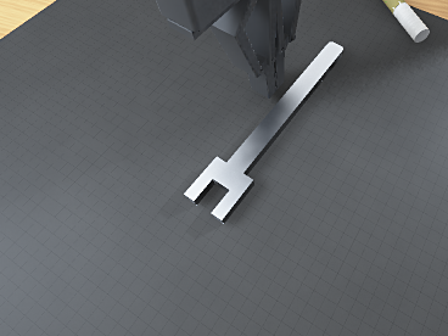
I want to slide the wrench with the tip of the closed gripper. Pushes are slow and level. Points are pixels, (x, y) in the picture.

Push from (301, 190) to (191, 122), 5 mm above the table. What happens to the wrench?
It slides, and turns clockwise by about 40° (seen from above).
